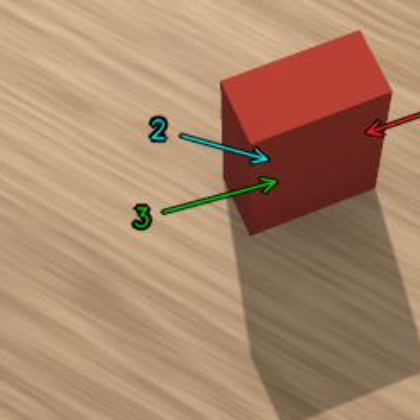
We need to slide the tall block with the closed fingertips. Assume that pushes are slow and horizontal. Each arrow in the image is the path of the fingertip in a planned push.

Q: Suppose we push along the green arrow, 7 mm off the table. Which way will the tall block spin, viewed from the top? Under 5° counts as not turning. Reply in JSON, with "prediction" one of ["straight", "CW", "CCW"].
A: {"prediction": "straight"}
